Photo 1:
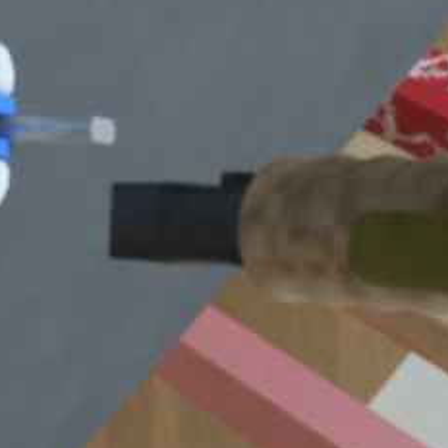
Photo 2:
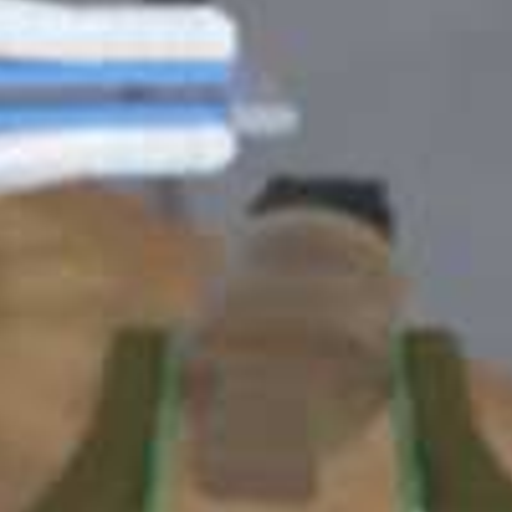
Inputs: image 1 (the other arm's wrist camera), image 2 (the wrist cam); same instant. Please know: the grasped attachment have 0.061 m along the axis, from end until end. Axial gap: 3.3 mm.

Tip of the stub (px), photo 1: (103, 130)
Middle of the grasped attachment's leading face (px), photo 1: (145, 221)
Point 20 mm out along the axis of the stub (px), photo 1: (272, 132)
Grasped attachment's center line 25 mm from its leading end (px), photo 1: (326, 230)
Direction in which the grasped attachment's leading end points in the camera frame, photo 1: [-0.67, -0.04, 0.74]
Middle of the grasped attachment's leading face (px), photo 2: (327, 213)
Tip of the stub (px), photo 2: (266, 120)
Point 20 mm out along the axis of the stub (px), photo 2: (307, 175)
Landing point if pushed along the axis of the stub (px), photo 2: (320, 204)
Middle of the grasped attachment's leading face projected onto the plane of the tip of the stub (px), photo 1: (119, 220)

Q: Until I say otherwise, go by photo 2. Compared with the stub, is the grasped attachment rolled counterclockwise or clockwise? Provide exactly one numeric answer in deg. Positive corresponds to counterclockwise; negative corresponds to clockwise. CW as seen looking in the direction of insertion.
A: 1

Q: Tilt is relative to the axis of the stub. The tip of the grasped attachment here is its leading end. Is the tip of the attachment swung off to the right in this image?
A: Yes.

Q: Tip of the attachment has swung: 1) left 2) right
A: 2

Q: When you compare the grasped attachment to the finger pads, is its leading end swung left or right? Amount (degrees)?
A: Right, 7 deg

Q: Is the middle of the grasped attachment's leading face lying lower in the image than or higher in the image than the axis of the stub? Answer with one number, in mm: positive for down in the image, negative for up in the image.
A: 10.4

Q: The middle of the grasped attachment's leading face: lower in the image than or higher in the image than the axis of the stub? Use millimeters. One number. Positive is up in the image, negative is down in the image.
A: -10.4

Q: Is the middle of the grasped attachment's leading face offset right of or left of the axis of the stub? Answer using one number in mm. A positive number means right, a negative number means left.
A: 6.3

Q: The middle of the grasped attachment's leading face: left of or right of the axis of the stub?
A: Right

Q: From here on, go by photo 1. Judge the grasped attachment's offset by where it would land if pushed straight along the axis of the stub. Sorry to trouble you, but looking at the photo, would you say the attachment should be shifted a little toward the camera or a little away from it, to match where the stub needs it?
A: toward
